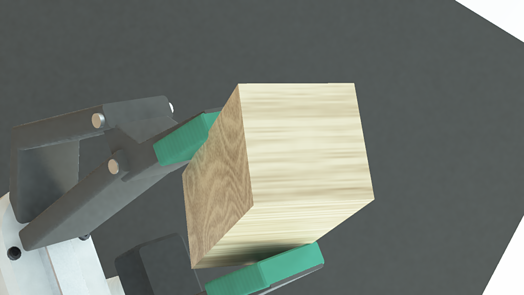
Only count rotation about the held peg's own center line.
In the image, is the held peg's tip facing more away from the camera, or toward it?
Toward

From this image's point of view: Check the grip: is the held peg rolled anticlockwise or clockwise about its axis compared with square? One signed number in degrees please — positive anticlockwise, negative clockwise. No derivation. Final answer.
-16

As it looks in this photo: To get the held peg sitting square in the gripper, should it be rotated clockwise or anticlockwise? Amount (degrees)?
16° anticlockwise
